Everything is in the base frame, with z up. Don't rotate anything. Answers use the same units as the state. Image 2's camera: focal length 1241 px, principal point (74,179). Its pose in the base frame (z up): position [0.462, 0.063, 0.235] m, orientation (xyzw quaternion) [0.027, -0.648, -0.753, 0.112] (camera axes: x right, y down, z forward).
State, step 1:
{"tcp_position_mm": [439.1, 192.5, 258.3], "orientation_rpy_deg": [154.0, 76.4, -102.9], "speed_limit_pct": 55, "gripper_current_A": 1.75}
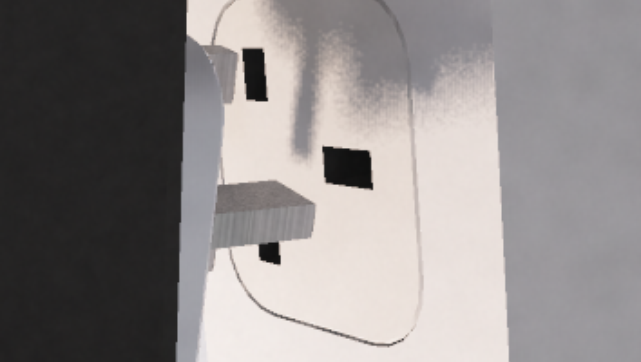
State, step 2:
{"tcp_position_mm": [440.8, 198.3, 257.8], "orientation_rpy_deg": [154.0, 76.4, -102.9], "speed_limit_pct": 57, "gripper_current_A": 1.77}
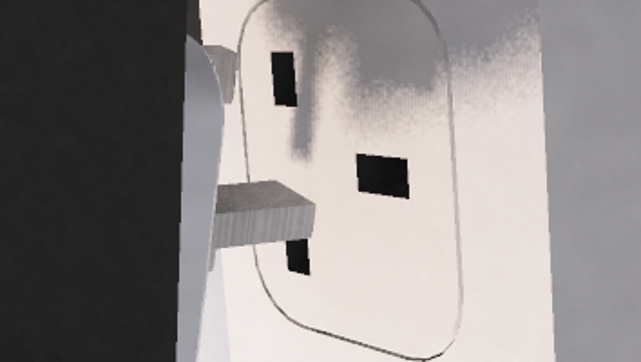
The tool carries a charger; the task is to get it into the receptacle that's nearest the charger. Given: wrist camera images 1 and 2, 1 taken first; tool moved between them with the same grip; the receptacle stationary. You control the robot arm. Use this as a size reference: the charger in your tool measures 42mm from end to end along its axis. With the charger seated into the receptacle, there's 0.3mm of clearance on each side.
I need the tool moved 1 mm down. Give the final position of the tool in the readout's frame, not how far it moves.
[440.8, 198.3, 256.8]
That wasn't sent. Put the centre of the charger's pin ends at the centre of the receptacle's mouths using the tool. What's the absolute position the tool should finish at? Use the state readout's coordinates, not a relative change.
[429.4, 201.9, 258.0]
